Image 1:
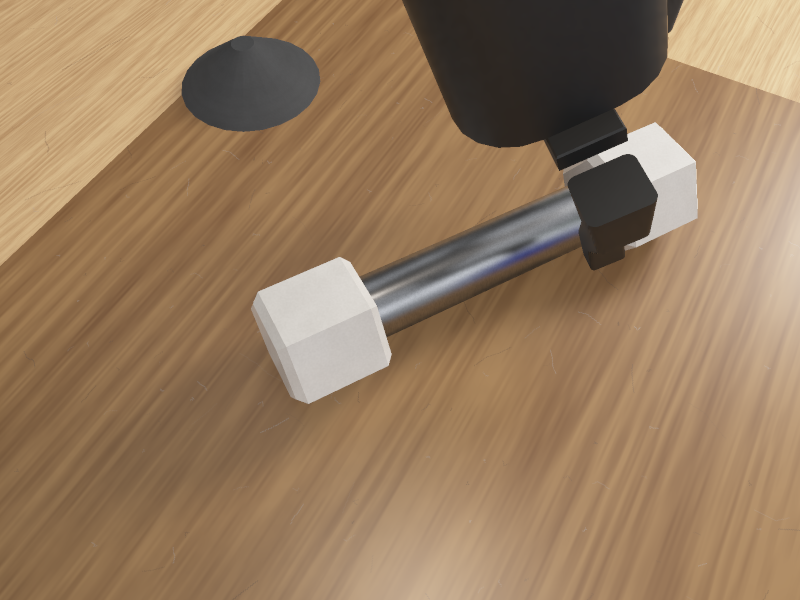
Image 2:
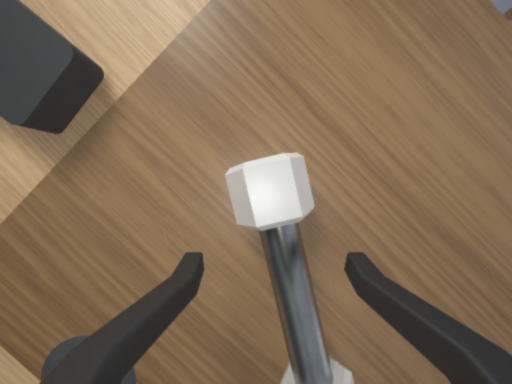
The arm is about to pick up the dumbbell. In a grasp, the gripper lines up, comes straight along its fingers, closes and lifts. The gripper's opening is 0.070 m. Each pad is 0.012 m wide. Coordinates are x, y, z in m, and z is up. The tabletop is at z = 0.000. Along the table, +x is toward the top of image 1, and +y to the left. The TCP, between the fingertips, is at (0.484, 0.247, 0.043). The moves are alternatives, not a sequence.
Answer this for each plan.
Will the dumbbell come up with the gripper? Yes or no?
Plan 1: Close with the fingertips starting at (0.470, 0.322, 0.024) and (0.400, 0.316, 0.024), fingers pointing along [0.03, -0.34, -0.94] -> No
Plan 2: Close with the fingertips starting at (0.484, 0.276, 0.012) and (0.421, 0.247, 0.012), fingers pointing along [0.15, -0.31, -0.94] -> Yes
